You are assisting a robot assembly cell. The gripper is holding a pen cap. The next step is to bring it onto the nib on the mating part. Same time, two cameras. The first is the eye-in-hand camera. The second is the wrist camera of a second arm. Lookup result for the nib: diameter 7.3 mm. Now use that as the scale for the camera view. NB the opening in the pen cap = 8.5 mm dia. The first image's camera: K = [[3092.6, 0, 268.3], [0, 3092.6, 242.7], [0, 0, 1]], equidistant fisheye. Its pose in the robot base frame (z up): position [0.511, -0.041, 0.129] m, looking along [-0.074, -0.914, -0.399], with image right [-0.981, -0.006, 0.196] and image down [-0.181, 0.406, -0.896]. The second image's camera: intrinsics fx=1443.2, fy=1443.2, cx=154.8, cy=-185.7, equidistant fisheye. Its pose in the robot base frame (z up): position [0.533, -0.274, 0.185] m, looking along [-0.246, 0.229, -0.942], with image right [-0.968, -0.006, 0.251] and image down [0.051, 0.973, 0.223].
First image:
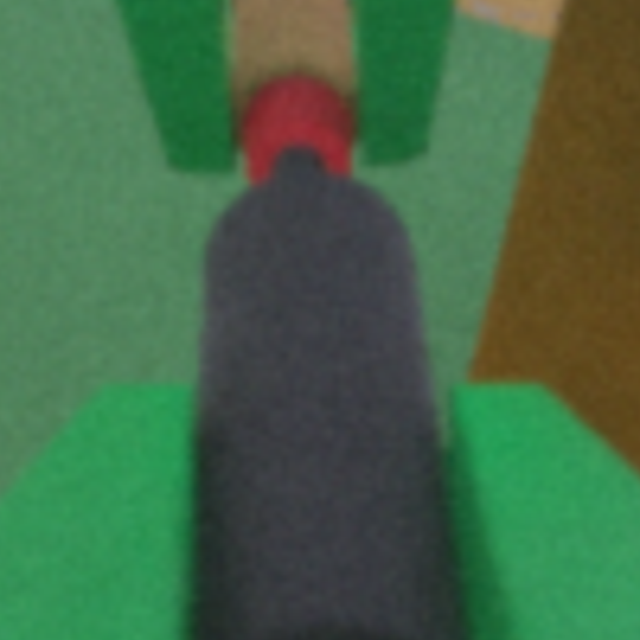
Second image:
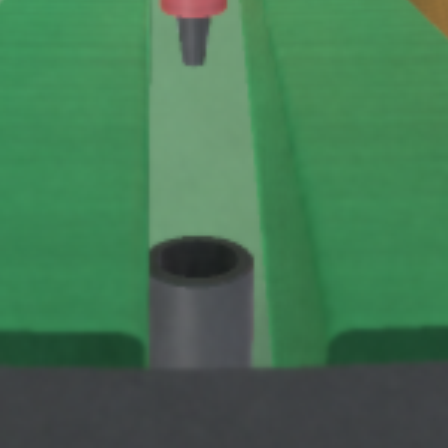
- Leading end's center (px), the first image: [309, 267]
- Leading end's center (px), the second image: [197, 259]
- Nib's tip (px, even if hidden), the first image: [300, 200]
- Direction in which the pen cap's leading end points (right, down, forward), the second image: [-0.01, -0.99, -0.16]
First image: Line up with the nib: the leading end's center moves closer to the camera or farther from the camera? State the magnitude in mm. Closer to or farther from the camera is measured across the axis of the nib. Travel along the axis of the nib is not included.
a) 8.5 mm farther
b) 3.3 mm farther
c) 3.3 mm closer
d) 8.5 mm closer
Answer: b
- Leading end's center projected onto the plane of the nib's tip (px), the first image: [302, 149]
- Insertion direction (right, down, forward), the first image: [-0.01, -0.34, 0.94]
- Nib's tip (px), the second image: [193, 62]
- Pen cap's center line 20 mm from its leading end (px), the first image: [316, 411]
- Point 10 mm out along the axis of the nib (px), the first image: [303, 257]
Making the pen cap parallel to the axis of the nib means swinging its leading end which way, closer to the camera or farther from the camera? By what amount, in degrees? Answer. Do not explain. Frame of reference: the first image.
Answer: 0.0°
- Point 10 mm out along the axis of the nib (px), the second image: [194, 153]
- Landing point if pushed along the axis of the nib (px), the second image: [197, 73]
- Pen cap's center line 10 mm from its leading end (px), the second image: [197, 341]
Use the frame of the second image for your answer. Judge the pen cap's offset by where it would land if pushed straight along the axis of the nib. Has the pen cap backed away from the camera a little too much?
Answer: No
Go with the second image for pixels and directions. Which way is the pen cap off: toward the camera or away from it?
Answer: Toward the camera, 3.3 mm.
